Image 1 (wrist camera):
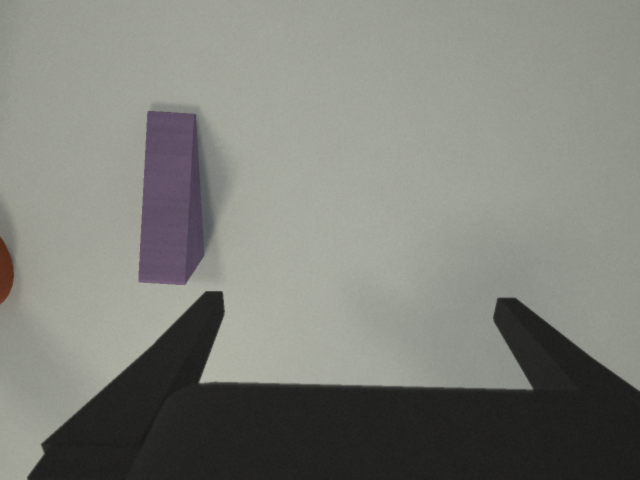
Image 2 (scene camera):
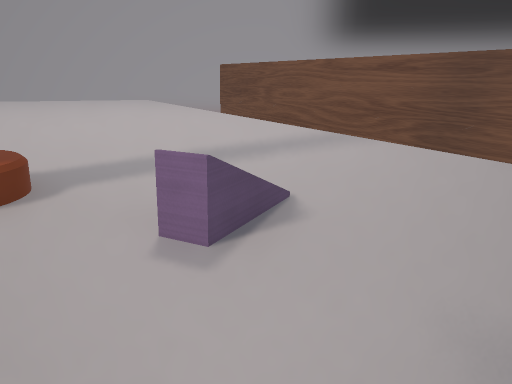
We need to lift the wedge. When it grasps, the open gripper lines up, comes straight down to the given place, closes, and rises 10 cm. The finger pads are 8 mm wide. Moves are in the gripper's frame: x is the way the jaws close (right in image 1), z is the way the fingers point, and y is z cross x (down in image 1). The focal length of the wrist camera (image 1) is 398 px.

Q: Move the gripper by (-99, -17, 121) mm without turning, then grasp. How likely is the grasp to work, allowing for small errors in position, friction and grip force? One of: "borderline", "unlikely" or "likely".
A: borderline

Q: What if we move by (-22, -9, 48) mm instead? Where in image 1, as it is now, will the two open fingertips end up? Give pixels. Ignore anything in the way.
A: (193, 211) and (390, 215)
